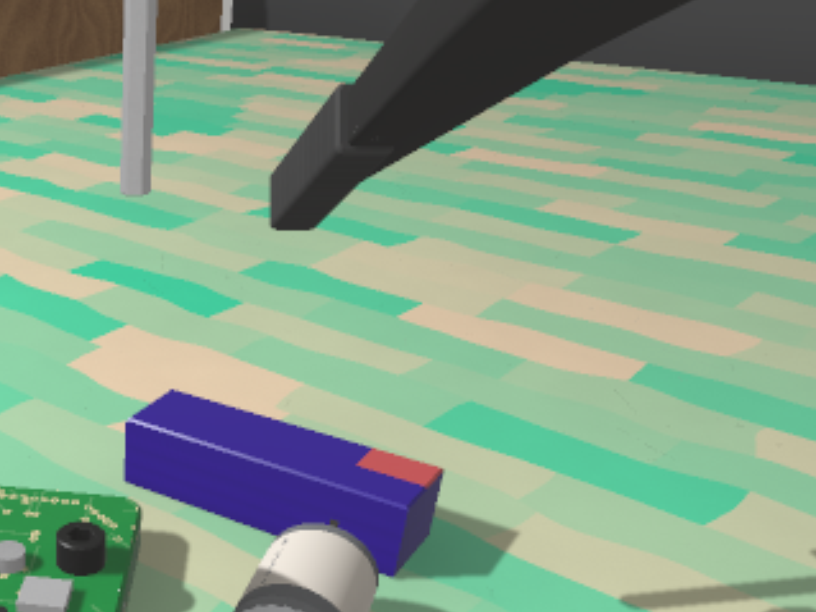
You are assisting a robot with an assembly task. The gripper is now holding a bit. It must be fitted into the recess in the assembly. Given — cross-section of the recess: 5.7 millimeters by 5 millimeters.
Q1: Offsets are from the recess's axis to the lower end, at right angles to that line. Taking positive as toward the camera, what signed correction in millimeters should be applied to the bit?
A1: -6.3 mm
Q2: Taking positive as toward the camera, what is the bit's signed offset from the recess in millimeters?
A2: +6.3 mm
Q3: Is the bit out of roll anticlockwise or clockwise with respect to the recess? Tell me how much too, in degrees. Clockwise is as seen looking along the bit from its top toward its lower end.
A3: Hard to tell from this view: probably between 14.0° clockwise and 25.0° anticlockwise. I'd look again from closer, or from another side.
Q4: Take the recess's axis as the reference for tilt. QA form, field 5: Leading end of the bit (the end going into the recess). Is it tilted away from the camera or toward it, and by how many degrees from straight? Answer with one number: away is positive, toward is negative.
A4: -6.2°
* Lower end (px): (135, 194)
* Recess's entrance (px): (80, 534)
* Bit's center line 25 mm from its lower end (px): (140, 23)
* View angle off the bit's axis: 80.6°
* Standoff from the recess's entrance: 7.15 cm
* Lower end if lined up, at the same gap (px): (84, 184)
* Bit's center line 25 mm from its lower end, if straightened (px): (141, 25)
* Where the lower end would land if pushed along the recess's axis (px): (122, 552)
